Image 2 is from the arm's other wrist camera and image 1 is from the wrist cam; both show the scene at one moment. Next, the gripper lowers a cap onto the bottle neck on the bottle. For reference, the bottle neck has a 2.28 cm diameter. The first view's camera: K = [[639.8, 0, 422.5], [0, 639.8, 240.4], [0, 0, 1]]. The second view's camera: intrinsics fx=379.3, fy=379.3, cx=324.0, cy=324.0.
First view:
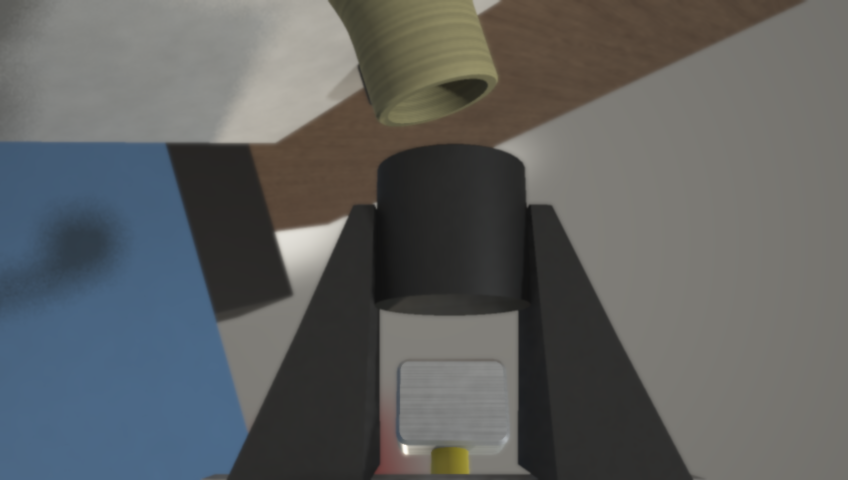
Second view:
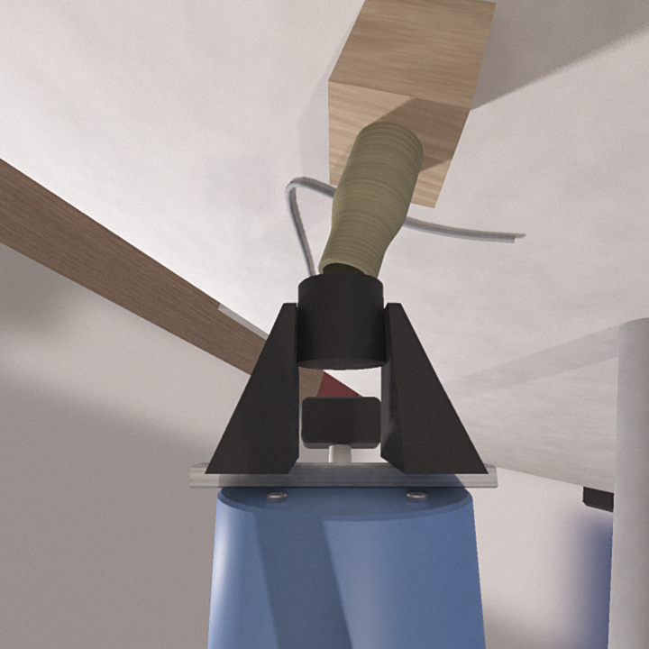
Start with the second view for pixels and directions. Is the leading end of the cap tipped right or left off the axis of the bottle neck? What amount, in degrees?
left, 18°
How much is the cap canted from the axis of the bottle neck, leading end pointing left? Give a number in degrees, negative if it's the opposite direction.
+18
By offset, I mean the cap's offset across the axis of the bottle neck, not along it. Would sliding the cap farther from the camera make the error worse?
No
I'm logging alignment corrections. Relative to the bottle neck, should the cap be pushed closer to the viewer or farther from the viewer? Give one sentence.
It should be pushed farther from the viewer.
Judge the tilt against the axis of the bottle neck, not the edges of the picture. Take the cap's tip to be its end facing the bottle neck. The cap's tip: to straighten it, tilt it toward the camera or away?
Away, by 7°.
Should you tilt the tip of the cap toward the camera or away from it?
away
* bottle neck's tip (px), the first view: (438, 102)
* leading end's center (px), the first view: (450, 171)
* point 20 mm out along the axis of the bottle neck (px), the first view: (472, 208)
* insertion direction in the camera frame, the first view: [-0.30, -0.95, 0.09]
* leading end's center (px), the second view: (340, 287)
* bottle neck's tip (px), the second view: (346, 277)
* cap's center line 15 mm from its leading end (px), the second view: (340, 330)
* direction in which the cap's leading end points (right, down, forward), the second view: [0.00, -0.97, 0.24]
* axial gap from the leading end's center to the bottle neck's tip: 1.1 cm
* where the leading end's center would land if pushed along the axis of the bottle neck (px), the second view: (349, 261)
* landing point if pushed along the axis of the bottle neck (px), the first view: (434, 120)
